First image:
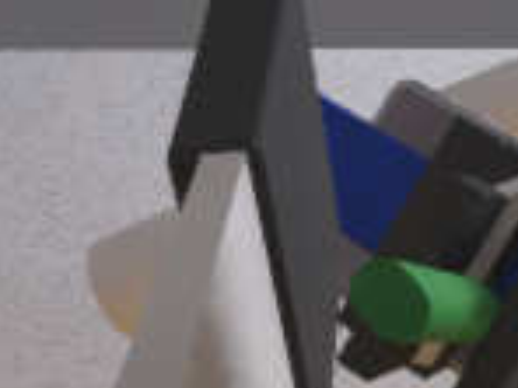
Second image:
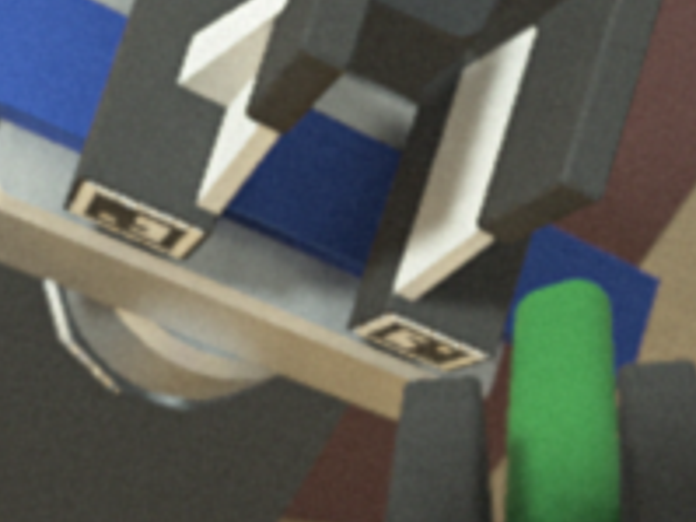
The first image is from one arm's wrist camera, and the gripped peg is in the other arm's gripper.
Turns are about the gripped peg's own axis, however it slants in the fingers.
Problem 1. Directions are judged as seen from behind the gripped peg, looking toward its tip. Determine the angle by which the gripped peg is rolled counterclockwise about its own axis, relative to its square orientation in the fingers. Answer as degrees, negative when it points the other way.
+15
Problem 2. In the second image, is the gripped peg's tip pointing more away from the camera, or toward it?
away
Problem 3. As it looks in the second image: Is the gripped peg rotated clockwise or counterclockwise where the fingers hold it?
counterclockwise
